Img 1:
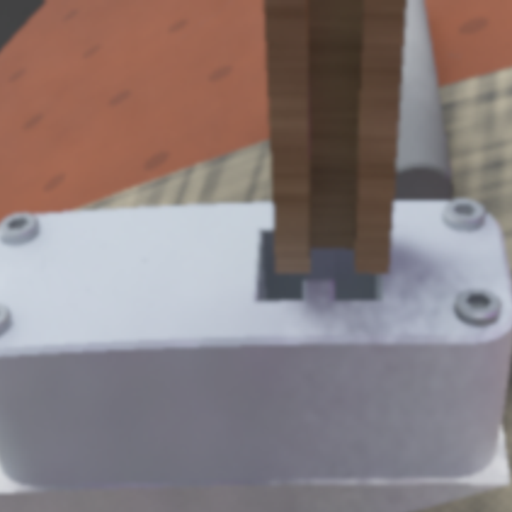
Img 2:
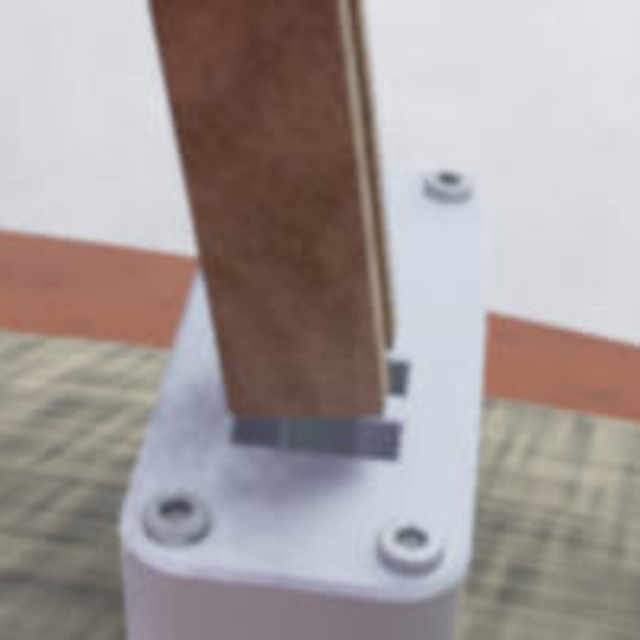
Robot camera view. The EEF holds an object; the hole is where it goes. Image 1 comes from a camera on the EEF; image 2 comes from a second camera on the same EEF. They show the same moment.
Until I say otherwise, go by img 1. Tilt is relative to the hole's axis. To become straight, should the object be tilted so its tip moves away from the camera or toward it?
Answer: It should be tilted so its tip moves toward the camera.
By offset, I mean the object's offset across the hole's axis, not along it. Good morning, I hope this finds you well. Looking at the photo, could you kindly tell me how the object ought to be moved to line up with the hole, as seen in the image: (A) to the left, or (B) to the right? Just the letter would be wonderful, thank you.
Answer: A
